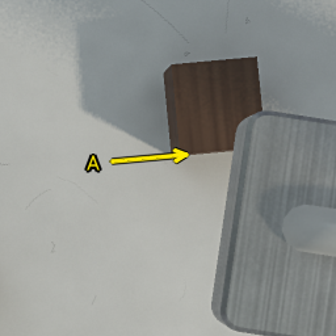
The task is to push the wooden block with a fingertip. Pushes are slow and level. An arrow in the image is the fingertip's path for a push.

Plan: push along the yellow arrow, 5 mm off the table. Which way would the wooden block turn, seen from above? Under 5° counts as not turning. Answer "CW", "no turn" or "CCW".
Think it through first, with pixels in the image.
The push goes from (112, 161) to (185, 154).
In the image, it goes mostly right.
The center of mass is at (212, 108). Projected to the push's height, it's at (208, 110).
The push's line passes below the center of mass.
Pushing right, below the center of mass, turns it counterclockwise.
Answer: CCW
